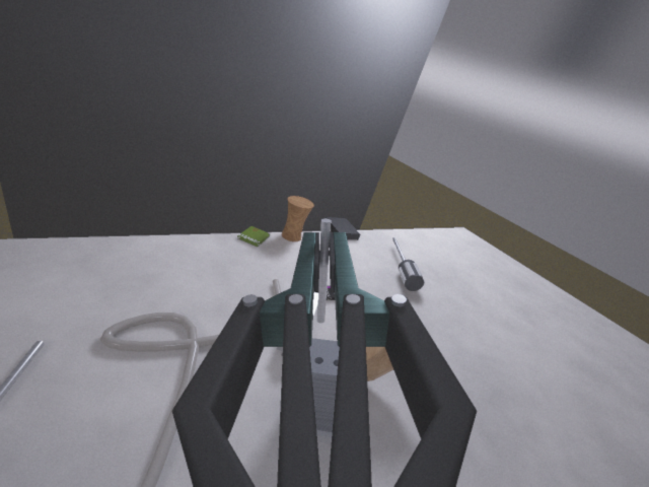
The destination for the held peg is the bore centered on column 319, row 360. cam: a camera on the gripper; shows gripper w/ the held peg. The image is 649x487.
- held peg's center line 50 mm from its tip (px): (325, 239)
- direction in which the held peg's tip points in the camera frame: [-0.05, 0.90, 0.44]
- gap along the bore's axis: 19.6 mm
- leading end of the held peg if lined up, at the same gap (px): (319, 333)
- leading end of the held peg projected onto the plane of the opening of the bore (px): (320, 346)
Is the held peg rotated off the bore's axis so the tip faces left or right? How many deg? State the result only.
left, 1°
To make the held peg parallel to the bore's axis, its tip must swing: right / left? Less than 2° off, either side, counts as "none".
none
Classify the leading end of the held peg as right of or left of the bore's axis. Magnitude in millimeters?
right, 0.5 mm
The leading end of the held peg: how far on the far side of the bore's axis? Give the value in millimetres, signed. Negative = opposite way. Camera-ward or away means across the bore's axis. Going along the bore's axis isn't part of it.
10.4
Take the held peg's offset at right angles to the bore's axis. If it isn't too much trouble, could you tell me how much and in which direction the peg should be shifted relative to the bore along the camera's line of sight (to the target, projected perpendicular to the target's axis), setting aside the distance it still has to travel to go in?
10.4 mm toward the camera
